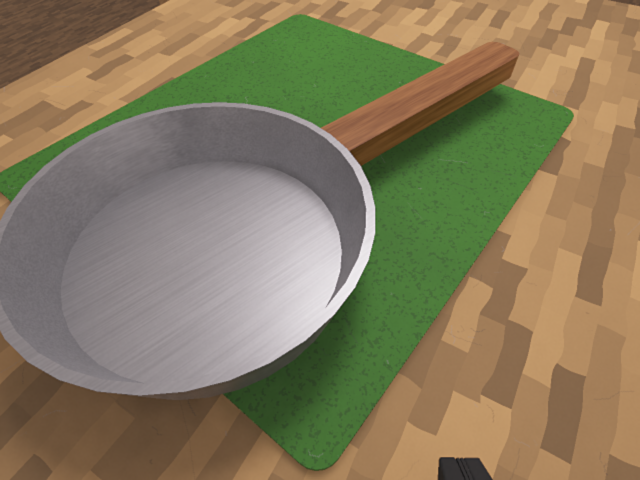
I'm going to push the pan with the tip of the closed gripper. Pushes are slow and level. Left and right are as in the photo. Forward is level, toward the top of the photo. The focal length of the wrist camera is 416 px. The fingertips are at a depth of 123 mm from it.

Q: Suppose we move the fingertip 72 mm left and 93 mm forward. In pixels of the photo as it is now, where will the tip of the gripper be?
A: (249, 231)

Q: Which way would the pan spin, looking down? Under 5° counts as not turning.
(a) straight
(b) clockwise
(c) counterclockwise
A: a

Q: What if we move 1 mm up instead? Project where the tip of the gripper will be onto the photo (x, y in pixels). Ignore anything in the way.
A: (457, 474)
